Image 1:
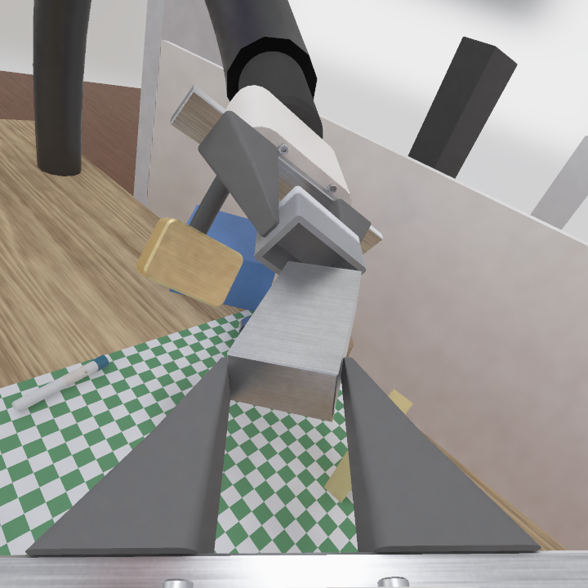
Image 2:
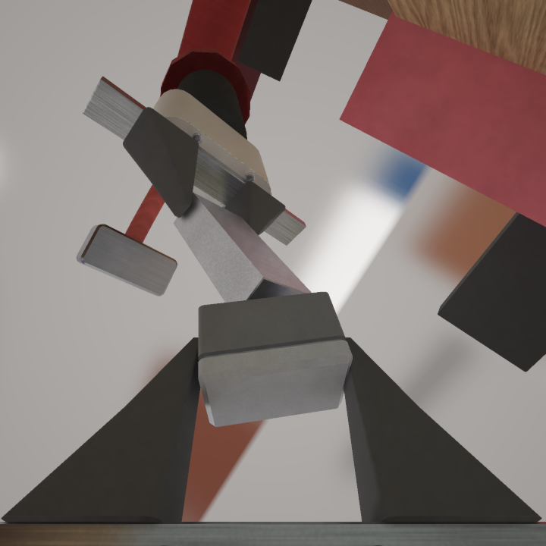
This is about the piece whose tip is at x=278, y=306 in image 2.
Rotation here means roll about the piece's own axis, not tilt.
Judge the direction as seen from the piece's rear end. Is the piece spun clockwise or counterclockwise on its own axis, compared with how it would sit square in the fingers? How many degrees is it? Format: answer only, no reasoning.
clockwise, 2°
